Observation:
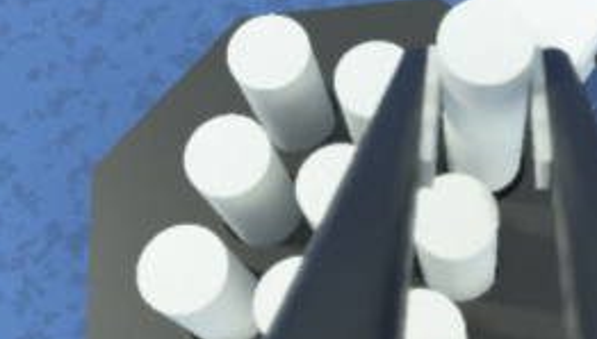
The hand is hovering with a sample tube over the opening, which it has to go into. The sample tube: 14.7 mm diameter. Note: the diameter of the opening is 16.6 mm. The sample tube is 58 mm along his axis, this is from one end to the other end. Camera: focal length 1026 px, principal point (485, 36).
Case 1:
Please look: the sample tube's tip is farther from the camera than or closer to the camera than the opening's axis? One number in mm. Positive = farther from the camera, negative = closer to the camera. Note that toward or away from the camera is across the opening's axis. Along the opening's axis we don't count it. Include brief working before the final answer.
Tip at (483, 159), opening at (485, 163)
Gap along the axis ≈ 1.8 mm
Pushed straight in, it lands at (483, 161)
Its miss has a component of 1.3 px farther from the camera
Scale that way ≈ 4.69 px/mm
Offset = 1.3 / 4.69 = 0.3 mm
Final answer: 0.3
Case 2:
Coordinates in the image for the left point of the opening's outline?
(444, 162)
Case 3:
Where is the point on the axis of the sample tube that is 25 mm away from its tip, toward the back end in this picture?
(484, 115)
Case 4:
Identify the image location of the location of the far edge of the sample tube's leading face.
(483, 128)
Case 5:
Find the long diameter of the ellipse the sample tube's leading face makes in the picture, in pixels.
65
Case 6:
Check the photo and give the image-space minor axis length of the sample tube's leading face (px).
62
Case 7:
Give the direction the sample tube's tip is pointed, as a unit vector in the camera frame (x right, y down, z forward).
[-0.01, 0.42, 0.91]
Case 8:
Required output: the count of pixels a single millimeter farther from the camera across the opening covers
4.7
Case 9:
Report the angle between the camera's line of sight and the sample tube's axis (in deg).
18
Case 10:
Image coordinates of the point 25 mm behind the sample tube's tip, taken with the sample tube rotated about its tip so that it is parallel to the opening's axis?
(483, 115)
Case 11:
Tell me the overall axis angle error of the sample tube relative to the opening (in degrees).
0
